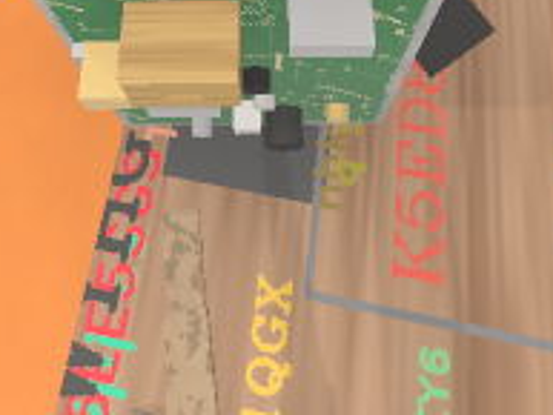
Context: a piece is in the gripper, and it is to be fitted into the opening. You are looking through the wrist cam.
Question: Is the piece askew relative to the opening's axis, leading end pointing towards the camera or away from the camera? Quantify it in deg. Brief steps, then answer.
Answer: If it were straight, the piece would be seen about 84° from end-on
It's seen about 83° from end-on
Its tail end leans 84 - 83 = 1° towards the camera, so its leading end points away from the camera
=> 1 degree away

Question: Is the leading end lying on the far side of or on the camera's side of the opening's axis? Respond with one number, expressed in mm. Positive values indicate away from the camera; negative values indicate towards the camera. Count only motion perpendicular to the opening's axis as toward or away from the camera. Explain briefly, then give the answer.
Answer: Leading end at (180, 211), opening at (182, 95)
Gap along the axis ≈ 13.0 mm
Pushed straight in, it lands at (186, 85)
Its miss has a component of 10.7 px towards the camera
Scale that way ≈ 2.04 px/mm
Offset = 10.7 / 2.04 = 5.2 mm
=> -5.2

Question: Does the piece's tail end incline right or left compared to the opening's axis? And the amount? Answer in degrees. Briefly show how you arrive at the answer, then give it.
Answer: Leading end at (180, 211)
10 mm back along its center line: (187, 325)
If it were straight, that would be at (175, 326)
The difference has a component of 12.1 px right
At about 9.79 px/mm, that's 12.1 / 9.79 = 1.2 mm
Its tail end leans asin(1.2 / 10) = 7° that way, so its leading end points left
=> 7 degrees right
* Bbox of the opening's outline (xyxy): [163, 93, 200, 98]
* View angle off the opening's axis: 77 degrees
